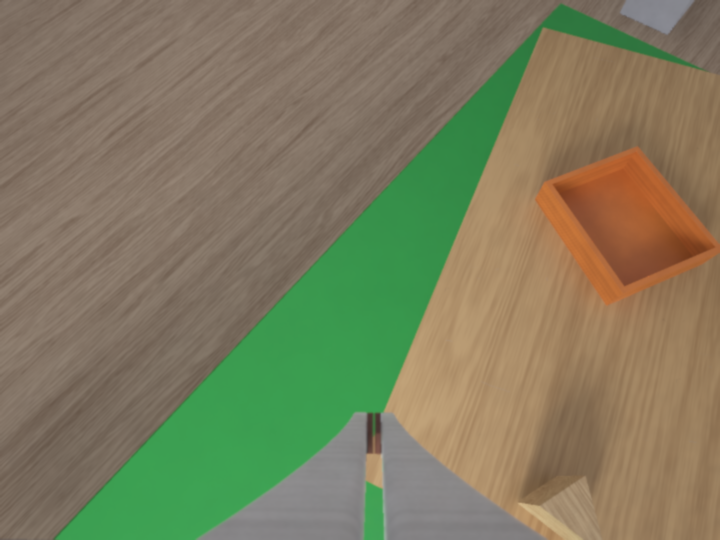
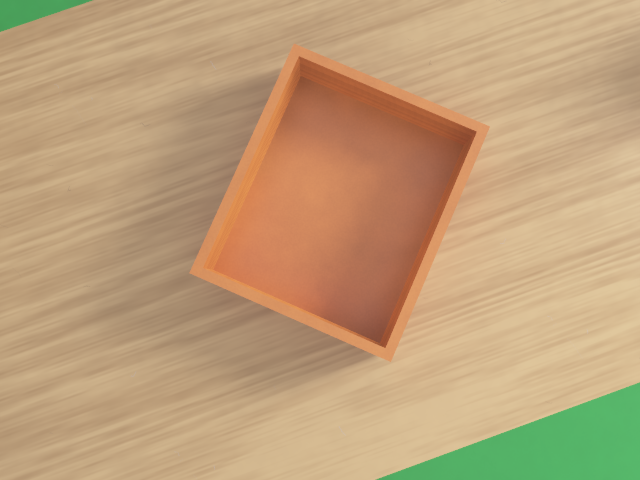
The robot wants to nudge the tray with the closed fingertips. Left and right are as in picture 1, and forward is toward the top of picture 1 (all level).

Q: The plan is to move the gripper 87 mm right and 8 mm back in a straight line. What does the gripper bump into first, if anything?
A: Nothing
